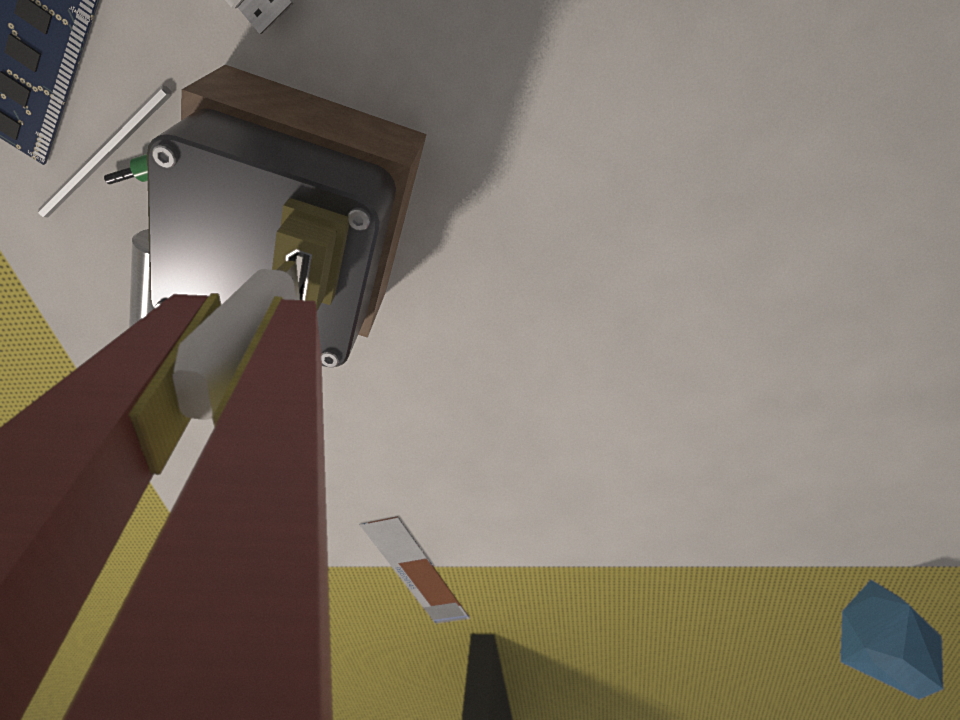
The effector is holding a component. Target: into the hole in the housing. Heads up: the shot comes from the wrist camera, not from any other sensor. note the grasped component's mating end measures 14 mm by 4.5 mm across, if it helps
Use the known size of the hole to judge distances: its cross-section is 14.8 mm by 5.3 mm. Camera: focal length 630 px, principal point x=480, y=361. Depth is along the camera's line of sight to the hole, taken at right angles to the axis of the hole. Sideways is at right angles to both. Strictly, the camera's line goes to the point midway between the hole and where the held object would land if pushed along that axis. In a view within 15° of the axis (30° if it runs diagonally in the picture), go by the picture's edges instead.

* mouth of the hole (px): x=296, y=276
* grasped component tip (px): x=290, y=286
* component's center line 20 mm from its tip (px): x=258, y=322
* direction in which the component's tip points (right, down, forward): [0.10, -0.51, 0.86]
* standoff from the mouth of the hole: 5.0 mm
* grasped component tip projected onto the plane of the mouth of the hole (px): x=296, y=276
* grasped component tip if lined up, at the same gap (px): x=289, y=286

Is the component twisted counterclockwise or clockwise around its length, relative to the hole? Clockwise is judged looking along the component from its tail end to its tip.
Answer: counterclockwise

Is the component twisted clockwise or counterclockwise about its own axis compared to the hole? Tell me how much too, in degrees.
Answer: 14 deg counterclockwise

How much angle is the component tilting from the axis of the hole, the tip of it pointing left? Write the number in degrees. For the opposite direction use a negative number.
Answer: -5

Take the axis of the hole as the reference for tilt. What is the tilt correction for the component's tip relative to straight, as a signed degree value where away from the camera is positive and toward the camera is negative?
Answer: -5°

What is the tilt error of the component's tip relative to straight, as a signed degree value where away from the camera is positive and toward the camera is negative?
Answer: +5°

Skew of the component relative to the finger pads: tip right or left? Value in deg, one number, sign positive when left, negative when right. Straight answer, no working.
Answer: -6
